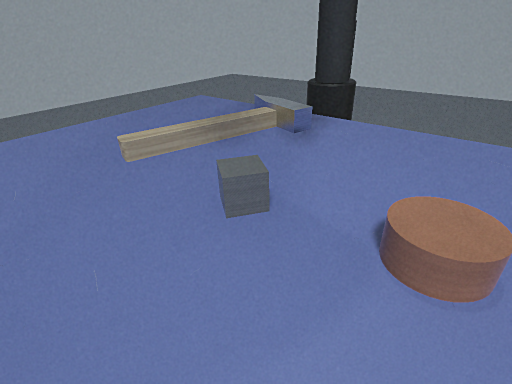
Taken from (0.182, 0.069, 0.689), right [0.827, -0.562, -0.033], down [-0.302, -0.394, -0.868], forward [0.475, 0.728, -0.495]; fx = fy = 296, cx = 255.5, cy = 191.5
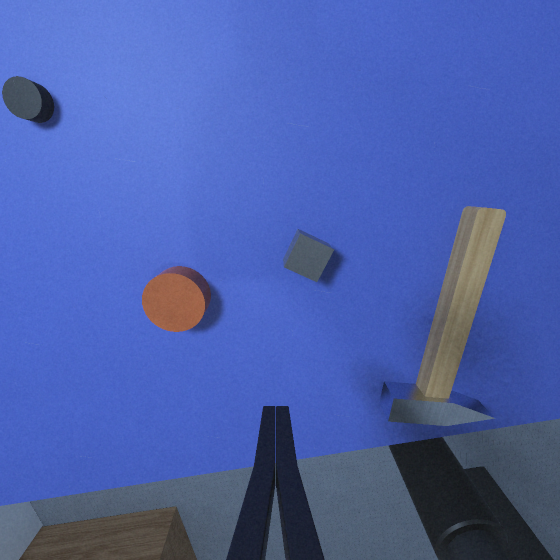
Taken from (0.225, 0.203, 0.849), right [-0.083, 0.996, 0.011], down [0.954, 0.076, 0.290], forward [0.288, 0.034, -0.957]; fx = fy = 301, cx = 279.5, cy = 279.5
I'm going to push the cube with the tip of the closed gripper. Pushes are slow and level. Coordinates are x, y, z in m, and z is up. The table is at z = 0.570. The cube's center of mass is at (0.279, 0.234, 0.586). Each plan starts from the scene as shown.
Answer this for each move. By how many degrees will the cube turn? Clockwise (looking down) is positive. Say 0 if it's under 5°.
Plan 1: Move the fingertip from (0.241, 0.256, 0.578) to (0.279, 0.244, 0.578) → 26
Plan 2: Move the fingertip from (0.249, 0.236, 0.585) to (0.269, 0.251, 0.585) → 21
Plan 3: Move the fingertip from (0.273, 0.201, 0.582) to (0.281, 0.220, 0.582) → -17
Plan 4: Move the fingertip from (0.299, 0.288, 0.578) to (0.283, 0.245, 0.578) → 0
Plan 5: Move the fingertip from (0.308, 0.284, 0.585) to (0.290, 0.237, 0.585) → 28
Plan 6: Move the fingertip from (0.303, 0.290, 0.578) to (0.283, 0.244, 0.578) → 0
